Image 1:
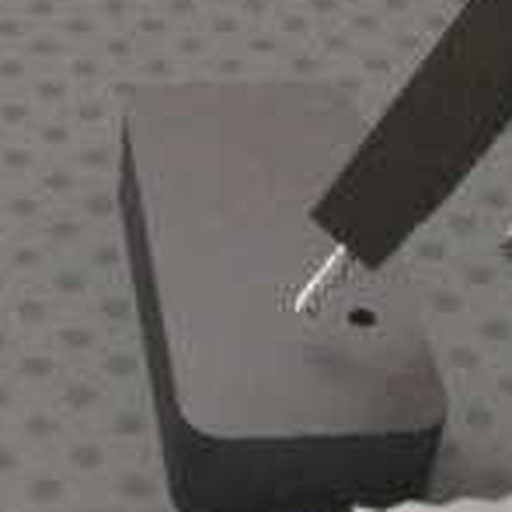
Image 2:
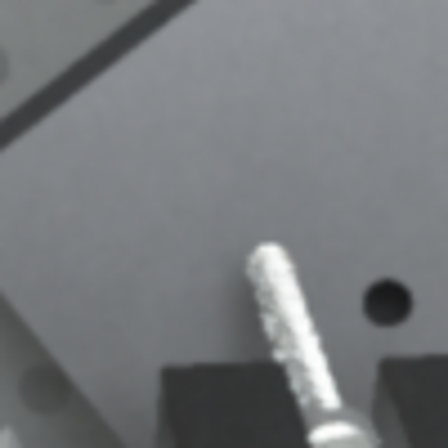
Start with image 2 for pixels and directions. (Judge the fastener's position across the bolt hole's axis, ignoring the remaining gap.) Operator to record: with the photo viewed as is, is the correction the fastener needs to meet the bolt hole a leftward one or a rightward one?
Rightward

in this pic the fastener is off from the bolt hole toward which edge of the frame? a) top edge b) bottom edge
a

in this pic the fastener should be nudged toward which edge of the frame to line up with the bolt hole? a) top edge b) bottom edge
b

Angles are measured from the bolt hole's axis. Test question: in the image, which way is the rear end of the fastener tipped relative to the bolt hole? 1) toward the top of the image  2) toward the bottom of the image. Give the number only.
2

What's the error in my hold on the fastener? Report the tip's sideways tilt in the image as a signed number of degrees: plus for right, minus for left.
-7°
